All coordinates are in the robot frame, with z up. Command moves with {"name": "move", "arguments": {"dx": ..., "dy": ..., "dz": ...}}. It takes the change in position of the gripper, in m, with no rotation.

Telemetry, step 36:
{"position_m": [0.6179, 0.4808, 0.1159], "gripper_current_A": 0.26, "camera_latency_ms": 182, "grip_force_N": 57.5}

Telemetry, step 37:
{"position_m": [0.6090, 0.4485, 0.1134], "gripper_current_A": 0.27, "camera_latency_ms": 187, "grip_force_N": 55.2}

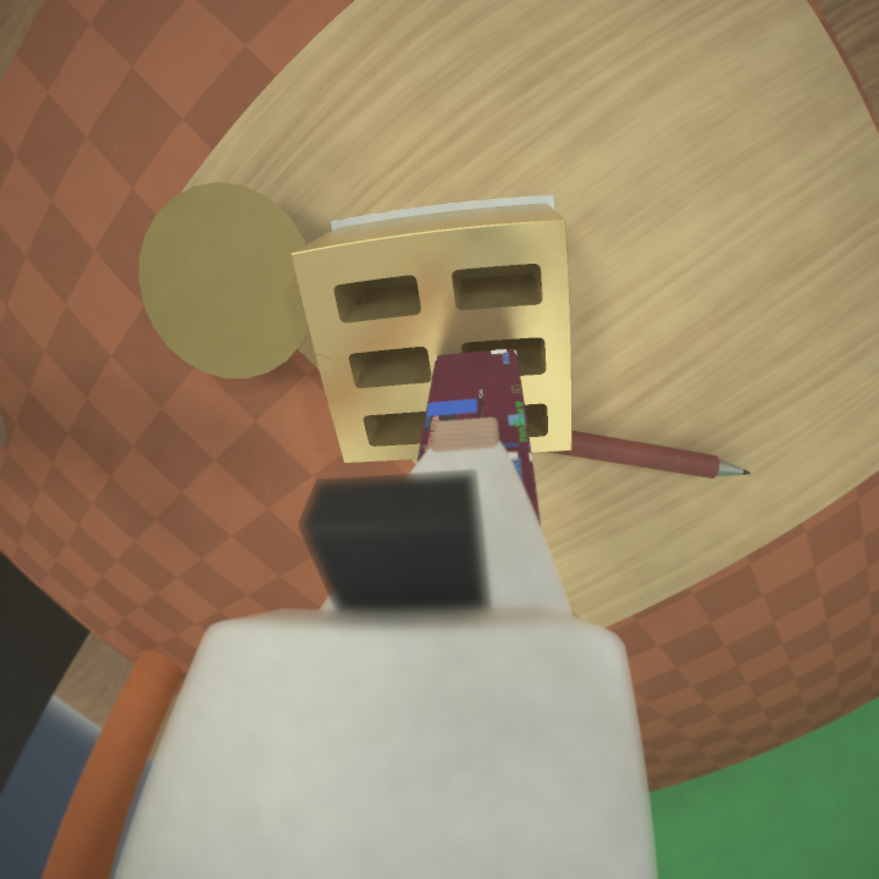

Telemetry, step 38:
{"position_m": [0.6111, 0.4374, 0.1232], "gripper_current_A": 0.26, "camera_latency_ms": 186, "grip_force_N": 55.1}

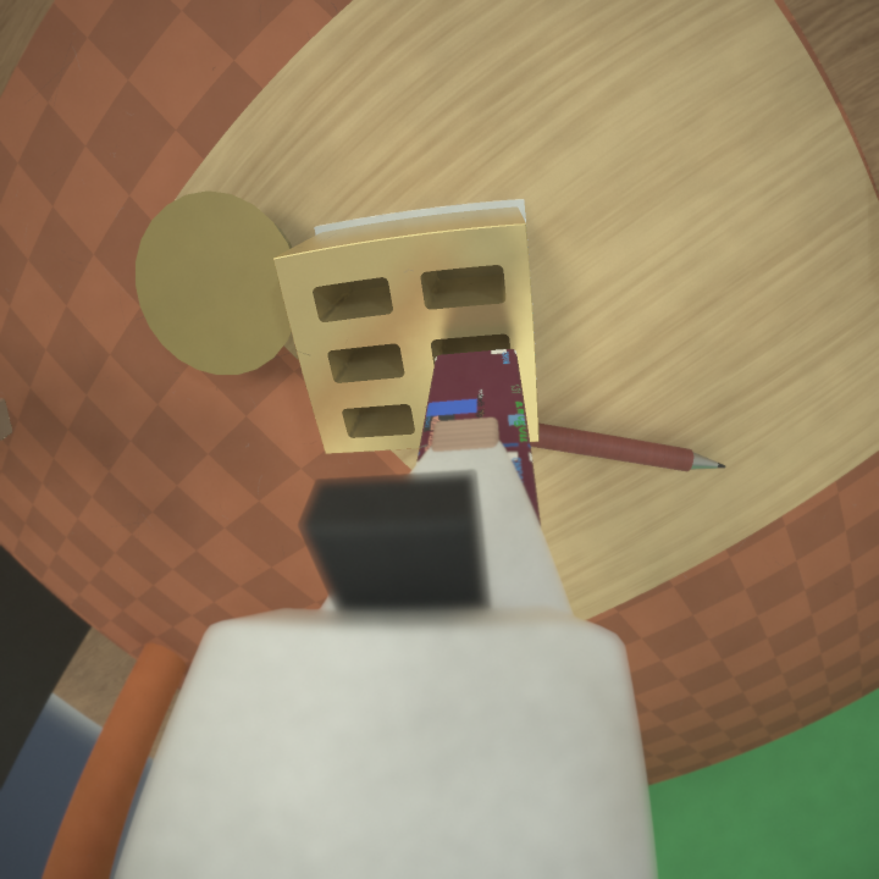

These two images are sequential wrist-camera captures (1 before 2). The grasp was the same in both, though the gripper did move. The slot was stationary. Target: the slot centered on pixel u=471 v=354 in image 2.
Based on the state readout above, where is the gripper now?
[0.6111, 0.4374, 0.1232]
